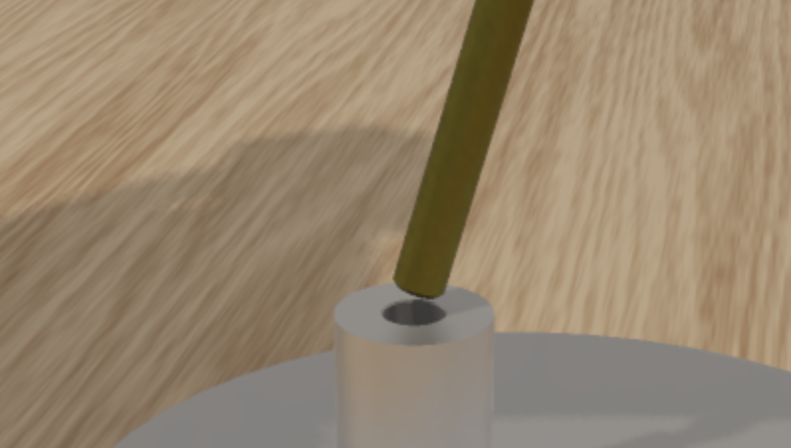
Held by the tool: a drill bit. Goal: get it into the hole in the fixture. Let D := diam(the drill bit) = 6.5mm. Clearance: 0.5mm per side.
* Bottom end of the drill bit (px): (417, 290)
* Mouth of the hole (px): (413, 312)
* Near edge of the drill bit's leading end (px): (417, 297)
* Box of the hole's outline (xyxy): [382, 300, 445, 325]
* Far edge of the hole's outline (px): (413, 300)
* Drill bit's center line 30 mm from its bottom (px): (489, 52)
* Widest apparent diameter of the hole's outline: 62 px
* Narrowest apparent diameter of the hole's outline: 25 px
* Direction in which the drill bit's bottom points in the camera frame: [-0.26, 0.92, 0.29]
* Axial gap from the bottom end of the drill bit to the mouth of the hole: 3 mm
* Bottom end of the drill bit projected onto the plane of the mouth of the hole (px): (417, 311)
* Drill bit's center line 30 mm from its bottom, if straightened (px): (416, 47)
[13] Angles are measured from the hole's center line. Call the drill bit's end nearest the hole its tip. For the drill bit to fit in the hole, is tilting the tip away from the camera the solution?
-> Yes
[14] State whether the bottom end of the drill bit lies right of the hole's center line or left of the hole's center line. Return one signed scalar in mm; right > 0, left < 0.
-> 0
